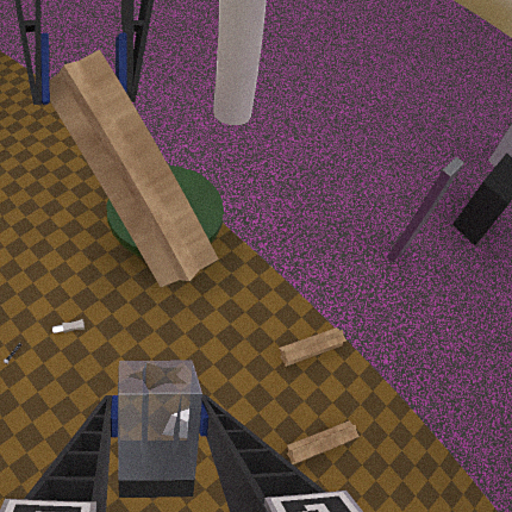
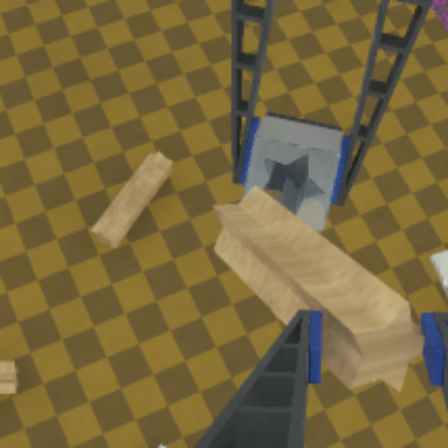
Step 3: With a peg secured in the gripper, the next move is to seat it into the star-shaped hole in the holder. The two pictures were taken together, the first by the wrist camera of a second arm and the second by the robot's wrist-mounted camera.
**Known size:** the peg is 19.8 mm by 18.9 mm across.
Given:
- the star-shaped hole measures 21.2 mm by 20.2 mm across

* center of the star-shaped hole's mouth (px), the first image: (157, 375)
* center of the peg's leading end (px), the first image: (189, 270)
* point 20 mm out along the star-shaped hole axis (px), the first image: (159, 317)
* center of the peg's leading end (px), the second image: (243, 223)
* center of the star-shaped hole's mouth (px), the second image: (289, 185)
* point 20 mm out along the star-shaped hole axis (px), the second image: (284, 204)
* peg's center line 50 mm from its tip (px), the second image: (337, 306)
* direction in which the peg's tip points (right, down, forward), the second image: [-0.44, -0.32, 0.84]
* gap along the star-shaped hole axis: 34.5 mm
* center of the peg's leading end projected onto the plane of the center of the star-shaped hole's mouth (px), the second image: (257, 187)
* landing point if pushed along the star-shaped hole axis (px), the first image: (184, 371)

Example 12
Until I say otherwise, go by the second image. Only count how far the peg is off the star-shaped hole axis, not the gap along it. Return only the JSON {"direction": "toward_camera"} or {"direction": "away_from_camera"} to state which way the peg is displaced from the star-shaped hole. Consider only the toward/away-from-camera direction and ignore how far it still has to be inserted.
{"direction": "away_from_camera"}

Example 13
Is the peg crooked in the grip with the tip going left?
yes

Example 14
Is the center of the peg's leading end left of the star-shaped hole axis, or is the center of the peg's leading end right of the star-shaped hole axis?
left

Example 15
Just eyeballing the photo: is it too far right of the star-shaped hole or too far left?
It's too far left.

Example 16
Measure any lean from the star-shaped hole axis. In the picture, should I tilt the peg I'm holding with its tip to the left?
No

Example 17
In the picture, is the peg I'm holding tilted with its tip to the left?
Yes

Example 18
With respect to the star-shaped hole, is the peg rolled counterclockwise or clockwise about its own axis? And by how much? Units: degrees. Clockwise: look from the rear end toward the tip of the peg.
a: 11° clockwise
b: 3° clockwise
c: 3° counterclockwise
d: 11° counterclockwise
d

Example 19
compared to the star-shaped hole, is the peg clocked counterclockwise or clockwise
counterclockwise

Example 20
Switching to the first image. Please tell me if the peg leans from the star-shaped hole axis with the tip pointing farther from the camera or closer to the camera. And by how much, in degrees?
farther, 5°

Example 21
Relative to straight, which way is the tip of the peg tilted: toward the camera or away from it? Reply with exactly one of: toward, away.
away

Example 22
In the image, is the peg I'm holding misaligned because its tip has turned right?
Yes

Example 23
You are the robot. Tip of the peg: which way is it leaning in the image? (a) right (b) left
a
